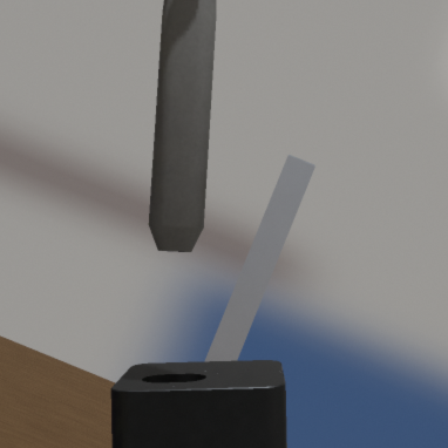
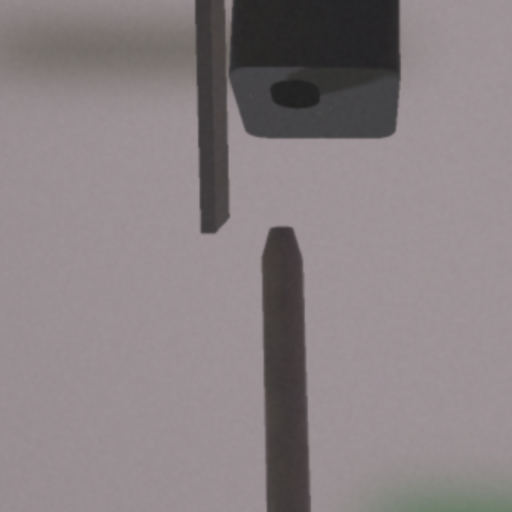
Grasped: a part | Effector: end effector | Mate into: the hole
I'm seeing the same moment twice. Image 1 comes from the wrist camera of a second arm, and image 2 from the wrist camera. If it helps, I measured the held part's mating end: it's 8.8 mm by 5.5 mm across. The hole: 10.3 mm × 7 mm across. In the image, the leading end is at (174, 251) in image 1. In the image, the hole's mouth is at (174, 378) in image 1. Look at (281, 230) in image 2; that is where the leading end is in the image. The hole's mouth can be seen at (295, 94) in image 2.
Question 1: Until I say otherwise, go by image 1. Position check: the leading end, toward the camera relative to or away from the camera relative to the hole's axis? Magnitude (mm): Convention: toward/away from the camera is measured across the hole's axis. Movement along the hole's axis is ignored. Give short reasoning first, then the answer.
Image 1: leading end at (174, 251), hole at (174, 378)
Image 2: leading end at (281, 230), hole at (295, 94)
Let g be the gap along the axis, d the offset away from image 1's camera, and s the offset to the right in image 1
s ≈ 0.4 mm
In image 1 it looks 19.6 mm out along the axis: 0.98 g + 0.18 d = 19.6
In image 2 it looks -1.4 mm across the axis (right is positive): 0.98 d + 0.18 s = -1.4
Solving: g = 20.3 mm, d = -1.5 mm
Answer: 1.5 mm toward
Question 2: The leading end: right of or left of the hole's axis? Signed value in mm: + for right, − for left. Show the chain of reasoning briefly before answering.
Leading end at (174, 251), hole at (174, 378)
Gap along the axis ≈ 20.2 mm
Pushed straight in, it lands at (177, 379)
Its miss has a component of 2.8 px right
Scale that way ≈ 6.36 px/mm
Offset = 2.8 / 6.36 = 0.4 mm
Answer: +0.4
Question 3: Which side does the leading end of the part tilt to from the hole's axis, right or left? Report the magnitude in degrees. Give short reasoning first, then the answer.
Leading end at (174, 251)
30 mm back along its center line: (186, 65)
If it were straight, that would be at (171, 63)
The difference has a component of 15.1 px right
At about 6.28 px/mm, that's 15.1 / 6.28 = 2.4 mm
Its tail end leans asin(2.4 / 30) = 5° that way, so its leading end points left
Answer: 5° left
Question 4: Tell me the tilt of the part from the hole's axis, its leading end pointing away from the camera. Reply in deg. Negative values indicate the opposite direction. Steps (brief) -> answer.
Leading end at (174, 251)
30 mm back along its center line: (186, 65)
If it were straight, that would be at (171, 63)
The difference has a component of 1.6 px away from the camera
At about 1.38 px/mm, that's 1.6 / 1.38 = 1.2 mm
Its tail end leans asin(1.2 / 30) = 2° that way, so its leading end points toward the camera
Answer: -2
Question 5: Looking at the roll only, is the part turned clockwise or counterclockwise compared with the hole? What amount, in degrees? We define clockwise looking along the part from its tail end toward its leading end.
0°
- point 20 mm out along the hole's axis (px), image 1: (171, 252)
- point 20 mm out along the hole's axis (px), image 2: (291, 227)
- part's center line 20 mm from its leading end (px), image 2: (285, 376)
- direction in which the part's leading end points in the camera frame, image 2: [-0.05, -0.97, 0.25]
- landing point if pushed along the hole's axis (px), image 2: (285, 96)
